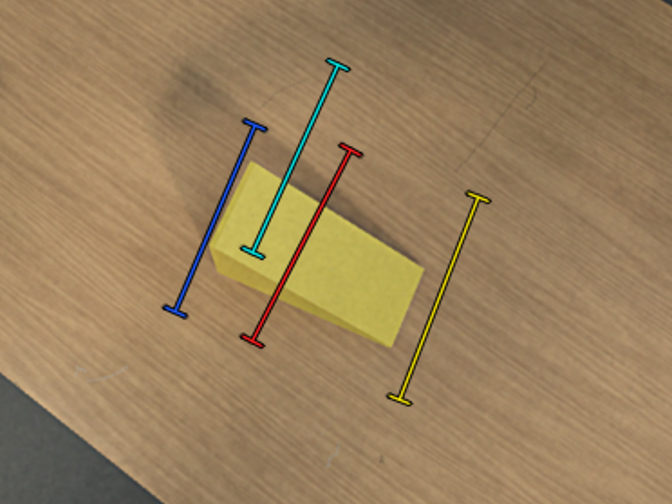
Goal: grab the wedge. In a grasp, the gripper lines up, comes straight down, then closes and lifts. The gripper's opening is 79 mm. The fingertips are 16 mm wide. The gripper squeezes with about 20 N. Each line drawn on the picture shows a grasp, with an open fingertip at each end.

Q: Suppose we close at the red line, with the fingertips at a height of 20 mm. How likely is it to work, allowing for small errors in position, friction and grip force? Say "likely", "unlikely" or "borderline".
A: likely
